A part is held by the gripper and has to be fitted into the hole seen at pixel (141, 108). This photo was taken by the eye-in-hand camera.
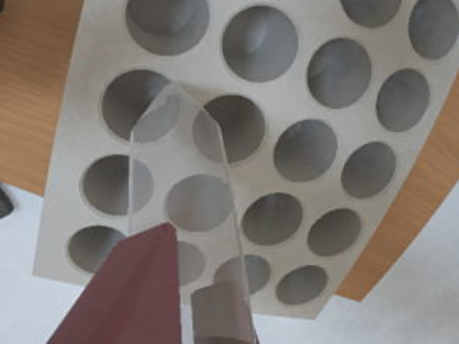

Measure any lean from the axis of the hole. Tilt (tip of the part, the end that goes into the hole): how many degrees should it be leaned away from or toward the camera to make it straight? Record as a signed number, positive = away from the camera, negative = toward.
18°

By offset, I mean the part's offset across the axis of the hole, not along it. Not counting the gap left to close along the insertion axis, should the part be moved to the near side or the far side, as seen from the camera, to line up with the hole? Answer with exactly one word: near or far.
far

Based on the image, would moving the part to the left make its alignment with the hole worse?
No

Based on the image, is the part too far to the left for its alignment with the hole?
No

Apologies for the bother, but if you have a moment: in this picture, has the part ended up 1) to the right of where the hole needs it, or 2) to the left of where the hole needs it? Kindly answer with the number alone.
1

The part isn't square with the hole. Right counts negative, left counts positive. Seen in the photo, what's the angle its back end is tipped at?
4°
